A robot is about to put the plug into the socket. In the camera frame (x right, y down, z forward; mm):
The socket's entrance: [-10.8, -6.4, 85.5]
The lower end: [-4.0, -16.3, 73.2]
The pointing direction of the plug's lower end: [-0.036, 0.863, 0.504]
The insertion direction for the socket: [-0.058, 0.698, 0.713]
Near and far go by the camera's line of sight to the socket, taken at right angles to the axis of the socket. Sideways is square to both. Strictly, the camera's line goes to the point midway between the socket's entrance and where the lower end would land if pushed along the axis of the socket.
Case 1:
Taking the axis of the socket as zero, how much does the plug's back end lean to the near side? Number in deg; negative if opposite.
-15
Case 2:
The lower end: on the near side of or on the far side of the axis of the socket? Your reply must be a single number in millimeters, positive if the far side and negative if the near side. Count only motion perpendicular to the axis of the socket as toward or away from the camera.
-1.9
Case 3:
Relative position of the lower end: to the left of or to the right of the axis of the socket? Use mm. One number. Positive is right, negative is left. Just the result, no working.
5.7
